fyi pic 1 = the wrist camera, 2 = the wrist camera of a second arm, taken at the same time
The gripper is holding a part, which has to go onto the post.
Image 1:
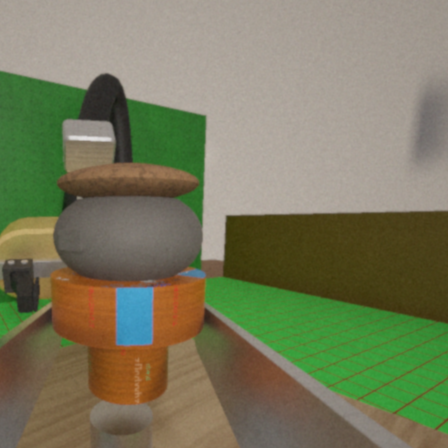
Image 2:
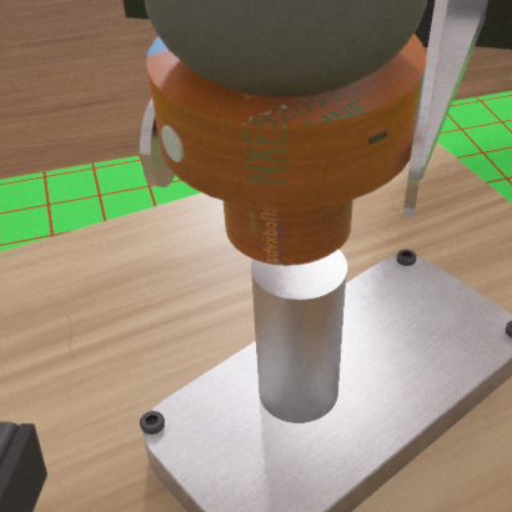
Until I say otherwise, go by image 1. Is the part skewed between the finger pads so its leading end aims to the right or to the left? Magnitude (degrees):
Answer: 0°
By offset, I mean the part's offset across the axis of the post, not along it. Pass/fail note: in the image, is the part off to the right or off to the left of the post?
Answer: Off to the right
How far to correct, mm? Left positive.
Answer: 2.4 mm
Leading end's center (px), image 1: (128, 382)
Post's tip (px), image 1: (121, 414)
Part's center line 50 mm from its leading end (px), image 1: (128, 241)
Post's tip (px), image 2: (298, 266)
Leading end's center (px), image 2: (288, 225)
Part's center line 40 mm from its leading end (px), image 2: (286, 51)
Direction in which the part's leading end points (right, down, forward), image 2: [0.01, 0.70, 0.72]
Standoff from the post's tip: 12.0 mm
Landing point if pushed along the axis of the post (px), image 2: (288, 265)
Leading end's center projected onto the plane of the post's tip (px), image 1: (128, 413)
